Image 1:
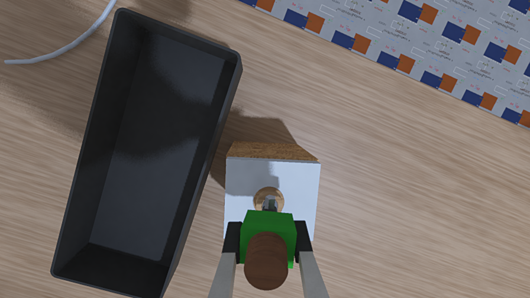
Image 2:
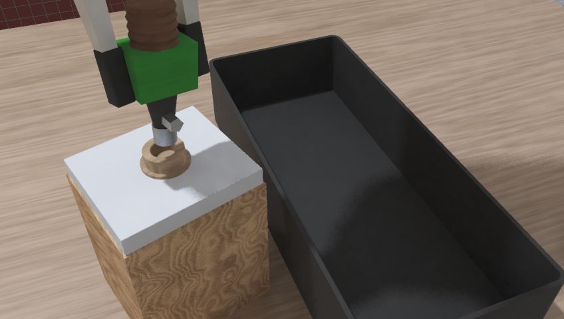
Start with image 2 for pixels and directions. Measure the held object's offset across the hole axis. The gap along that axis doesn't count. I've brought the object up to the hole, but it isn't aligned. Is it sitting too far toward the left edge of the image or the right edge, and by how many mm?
The right edge, 1.8 mm
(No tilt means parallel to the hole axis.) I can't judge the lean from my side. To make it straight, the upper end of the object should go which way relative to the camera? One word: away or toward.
toward
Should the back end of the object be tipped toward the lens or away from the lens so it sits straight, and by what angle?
Toward the lens, 7°
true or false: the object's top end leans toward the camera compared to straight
false
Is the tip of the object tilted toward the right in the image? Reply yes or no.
no
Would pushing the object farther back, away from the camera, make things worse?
No
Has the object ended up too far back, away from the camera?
No
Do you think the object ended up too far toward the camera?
Yes
